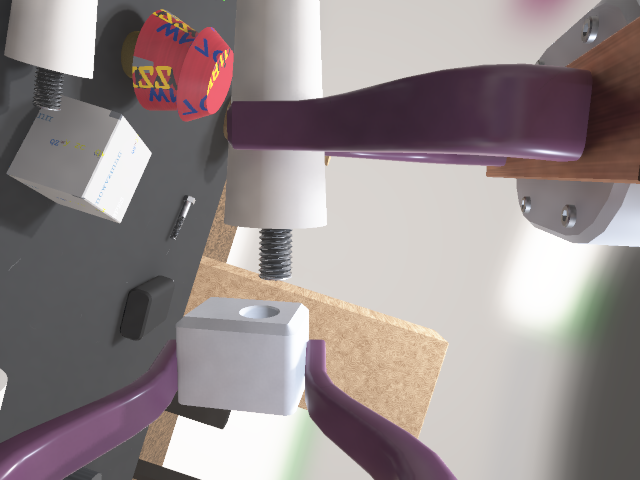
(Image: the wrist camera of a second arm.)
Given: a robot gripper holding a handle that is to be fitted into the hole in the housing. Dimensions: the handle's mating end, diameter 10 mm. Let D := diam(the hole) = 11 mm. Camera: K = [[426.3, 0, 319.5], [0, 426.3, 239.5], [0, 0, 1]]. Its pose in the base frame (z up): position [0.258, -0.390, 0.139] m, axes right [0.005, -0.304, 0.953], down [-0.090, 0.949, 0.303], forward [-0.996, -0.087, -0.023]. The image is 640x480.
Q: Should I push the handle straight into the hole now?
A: No. Move the handle 4.6 mm left and 1.2 mm away from the camera. Then push it straight in.

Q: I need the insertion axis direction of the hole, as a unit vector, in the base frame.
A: [-0.25, 0.93, 0.28]

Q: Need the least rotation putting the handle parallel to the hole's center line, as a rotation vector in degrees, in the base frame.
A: [0, 0, 1]

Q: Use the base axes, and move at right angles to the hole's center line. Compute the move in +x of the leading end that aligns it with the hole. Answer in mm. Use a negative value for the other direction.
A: -0.7

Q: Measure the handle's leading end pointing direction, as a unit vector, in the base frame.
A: [-0.23, 0.93, 0.27]

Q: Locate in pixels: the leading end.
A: (275, 277)

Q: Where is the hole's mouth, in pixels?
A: (259, 311)

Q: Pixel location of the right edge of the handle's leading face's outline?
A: (291, 277)

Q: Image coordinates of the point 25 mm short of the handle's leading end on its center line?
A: (276, 191)

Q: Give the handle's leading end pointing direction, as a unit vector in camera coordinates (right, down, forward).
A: [-0.03, 0.99, 0.14]

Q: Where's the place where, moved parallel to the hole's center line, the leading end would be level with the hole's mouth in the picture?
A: (275, 312)
